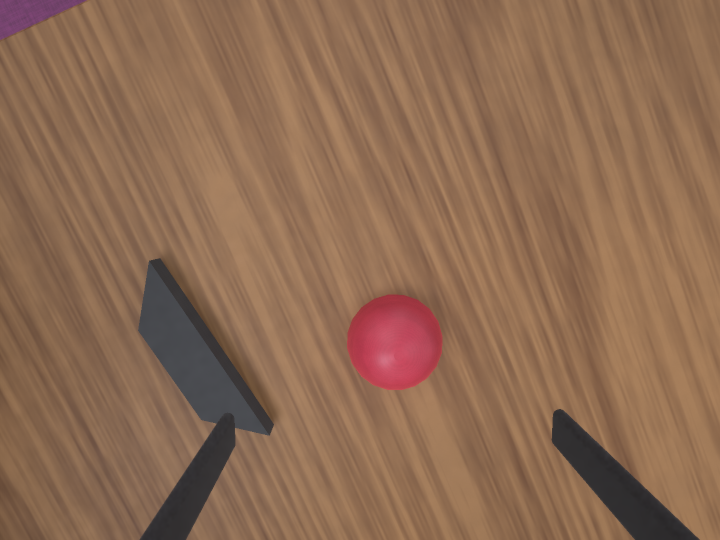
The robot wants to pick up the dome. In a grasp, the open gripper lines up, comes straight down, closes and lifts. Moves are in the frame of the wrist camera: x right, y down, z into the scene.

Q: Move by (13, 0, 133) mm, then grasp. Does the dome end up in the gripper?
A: Yes

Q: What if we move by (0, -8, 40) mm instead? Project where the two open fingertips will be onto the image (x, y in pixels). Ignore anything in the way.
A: (264, 371) and (506, 368)

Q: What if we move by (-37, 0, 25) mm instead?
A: (147, 404) and (412, 401)

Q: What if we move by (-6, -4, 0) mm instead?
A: (214, 415) and (530, 411)

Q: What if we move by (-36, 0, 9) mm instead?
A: (126, 420) and (422, 417)

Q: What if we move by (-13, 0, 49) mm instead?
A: (236, 386) and (465, 383)

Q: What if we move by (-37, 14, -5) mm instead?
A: (93, 488) and (423, 484)

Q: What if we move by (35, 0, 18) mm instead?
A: (359, 411) and (636, 408)

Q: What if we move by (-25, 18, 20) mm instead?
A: (177, 463) and (450, 460)
